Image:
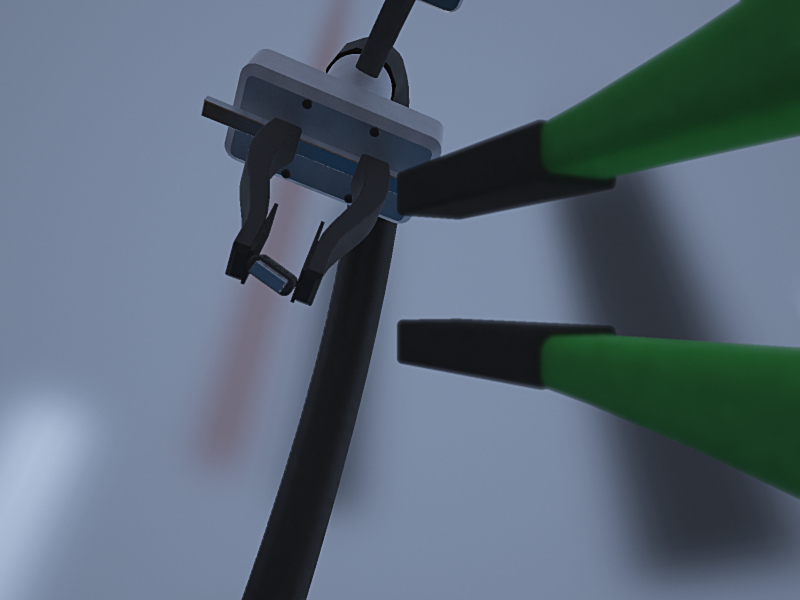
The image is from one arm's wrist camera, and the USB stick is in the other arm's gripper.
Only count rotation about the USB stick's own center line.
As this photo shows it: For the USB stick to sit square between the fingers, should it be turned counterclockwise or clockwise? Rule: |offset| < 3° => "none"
Counterclockwise
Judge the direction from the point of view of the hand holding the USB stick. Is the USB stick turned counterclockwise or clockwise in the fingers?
Counterclockwise
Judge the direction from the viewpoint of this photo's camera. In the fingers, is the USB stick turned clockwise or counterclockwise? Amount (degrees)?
15° clockwise
